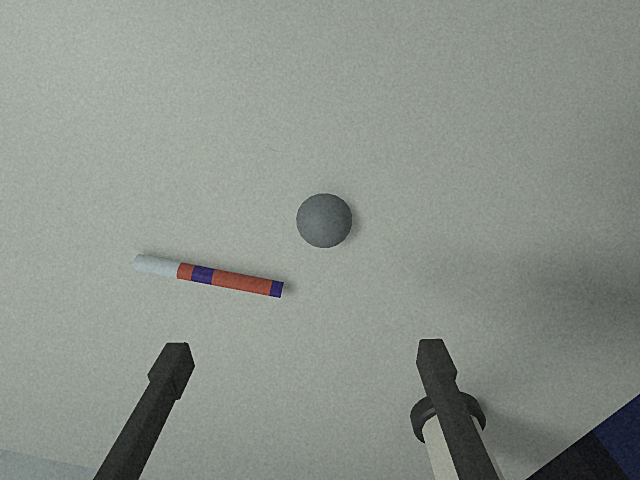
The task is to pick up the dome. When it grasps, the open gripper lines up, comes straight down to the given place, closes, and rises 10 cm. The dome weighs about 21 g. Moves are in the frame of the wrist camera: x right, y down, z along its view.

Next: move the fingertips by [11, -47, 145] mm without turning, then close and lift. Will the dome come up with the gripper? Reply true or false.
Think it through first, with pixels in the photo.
Open fingertips: [272, 240] and [376, 238]
Their height above the table: 16 mm
Way in: clear.
The fingers overlap it by 9 mm from their tips.
They meet a corner or a slope.
That's too steep for friction to hold.
Answer: false
